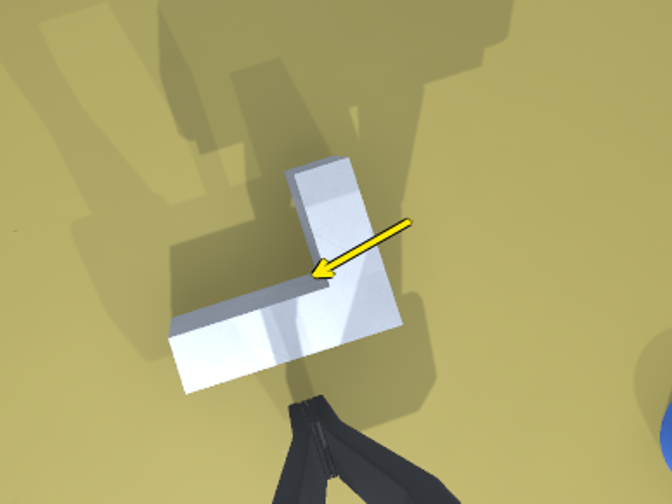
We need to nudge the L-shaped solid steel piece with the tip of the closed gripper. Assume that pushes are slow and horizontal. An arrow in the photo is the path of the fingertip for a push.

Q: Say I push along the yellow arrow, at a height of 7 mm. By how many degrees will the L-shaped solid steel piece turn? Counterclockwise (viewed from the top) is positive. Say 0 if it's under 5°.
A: 0
